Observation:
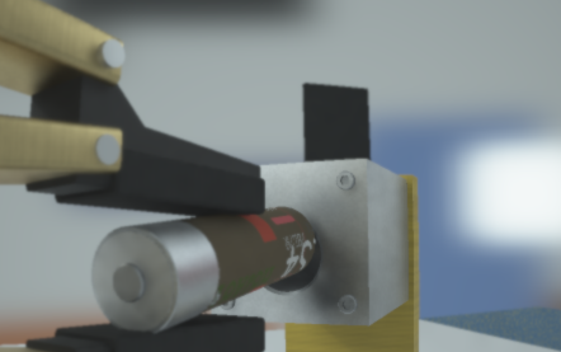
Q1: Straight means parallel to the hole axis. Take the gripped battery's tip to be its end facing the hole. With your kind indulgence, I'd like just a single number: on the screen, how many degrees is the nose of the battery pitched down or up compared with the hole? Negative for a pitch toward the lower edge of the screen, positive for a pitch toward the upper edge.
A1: +5°

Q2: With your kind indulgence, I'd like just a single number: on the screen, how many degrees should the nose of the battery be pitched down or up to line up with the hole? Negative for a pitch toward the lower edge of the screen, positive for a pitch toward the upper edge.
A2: -5°

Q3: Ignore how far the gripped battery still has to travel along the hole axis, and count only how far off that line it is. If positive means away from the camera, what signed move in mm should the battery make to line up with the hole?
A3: +1 mm

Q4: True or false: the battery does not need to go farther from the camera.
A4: False

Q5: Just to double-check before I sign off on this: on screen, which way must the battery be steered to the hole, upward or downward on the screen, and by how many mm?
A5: Downward, 4 mm
